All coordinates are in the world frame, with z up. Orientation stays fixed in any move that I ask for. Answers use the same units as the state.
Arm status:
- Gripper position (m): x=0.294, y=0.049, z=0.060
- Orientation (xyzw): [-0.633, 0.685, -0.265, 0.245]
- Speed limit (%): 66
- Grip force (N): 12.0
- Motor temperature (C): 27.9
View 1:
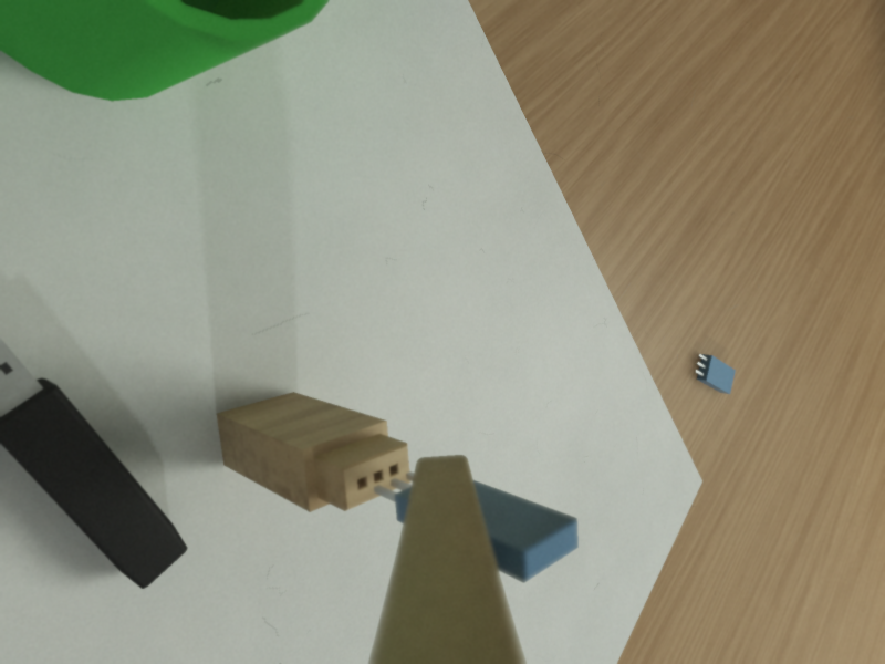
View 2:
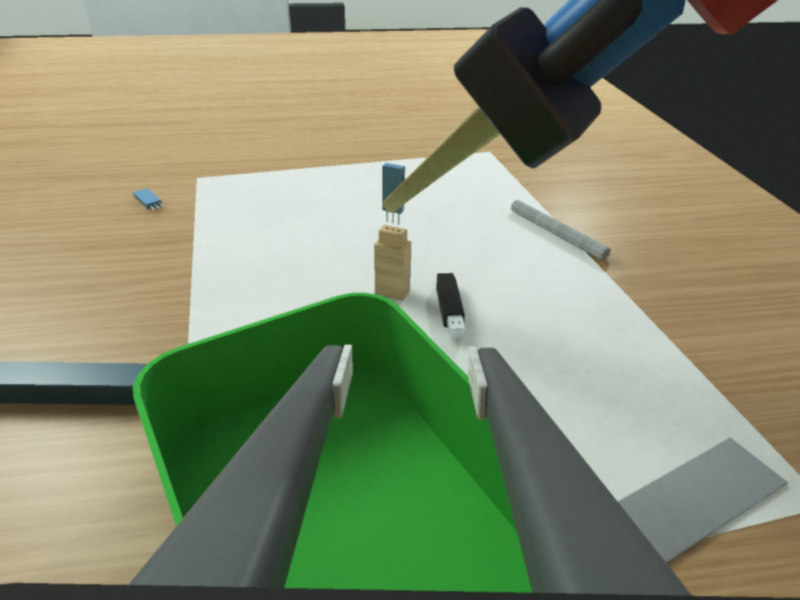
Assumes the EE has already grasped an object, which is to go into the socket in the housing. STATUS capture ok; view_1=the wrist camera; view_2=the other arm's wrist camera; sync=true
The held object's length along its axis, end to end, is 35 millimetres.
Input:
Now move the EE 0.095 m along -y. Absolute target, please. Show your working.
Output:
Now at x=0.294, y=0.049, z=0.060
Move by x=0.000, y=-0.095, z=0.000
x: 0.294 + 0.000 = 0.294
y: 0.049 - 0.095 = -0.046
z: 0.060 + 0.000 = 0.060
Answer: x=0.294, y=-0.046, z=0.060
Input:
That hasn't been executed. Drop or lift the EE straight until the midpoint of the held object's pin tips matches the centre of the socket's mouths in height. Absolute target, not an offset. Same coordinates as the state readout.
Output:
x=0.294, y=0.049, z=0.056
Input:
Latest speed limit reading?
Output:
66%
